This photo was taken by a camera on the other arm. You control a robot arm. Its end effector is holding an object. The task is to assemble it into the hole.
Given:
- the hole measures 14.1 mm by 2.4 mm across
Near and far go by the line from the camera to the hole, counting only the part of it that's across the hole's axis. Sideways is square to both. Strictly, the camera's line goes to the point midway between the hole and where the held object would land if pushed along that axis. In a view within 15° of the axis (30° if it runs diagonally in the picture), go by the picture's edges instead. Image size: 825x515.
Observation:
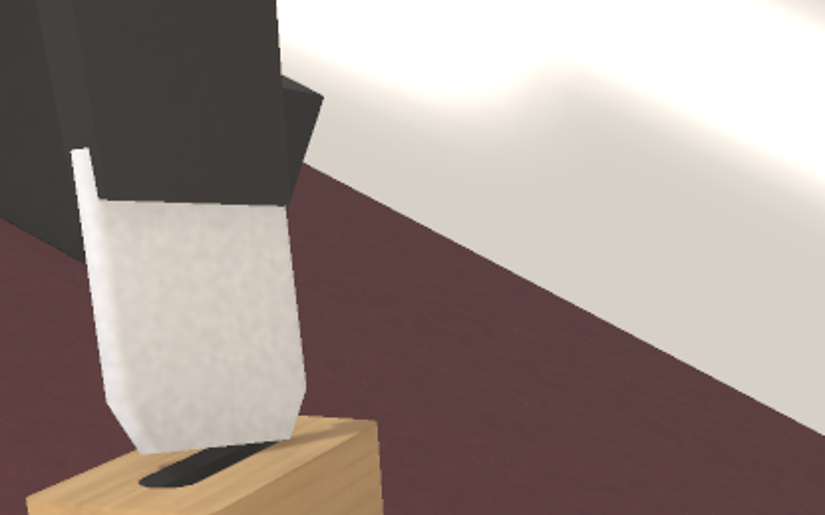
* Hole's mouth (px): [219, 456]
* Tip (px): [218, 446]
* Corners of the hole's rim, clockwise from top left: [144, 483], [254, 430], [285, 432], [179, 485]
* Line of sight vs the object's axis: 87°
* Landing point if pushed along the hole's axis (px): [219, 456]
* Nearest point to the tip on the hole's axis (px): [218, 446]
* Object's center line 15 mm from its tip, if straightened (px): [192, 211]
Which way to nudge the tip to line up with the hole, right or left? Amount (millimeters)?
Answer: 0 mm
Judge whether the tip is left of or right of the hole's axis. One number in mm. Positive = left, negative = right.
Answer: 0
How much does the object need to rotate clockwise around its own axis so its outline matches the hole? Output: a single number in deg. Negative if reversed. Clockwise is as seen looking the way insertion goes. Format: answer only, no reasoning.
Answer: -29
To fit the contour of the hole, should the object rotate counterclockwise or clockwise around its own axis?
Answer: Counterclockwise
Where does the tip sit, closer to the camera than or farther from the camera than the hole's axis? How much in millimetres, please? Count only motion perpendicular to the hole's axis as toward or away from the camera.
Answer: 0 mm
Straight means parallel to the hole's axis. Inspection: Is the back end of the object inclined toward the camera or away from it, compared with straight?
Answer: The back end is inclined 11° away from the camera.
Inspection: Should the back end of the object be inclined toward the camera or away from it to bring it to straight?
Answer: The back end should be inclined 11° toward the camera.
